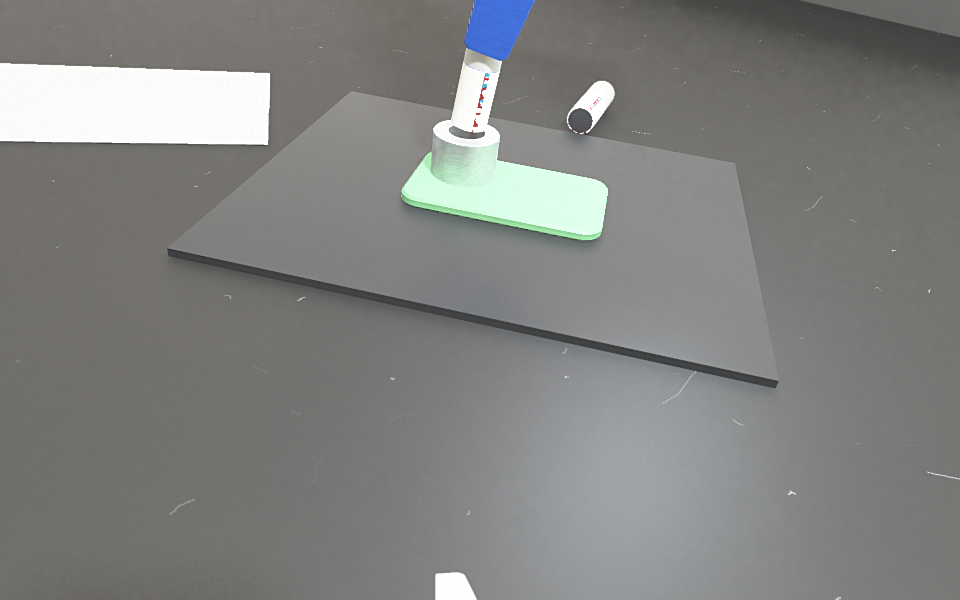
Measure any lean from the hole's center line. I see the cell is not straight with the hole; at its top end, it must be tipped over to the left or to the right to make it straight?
It must be tipped to the left.
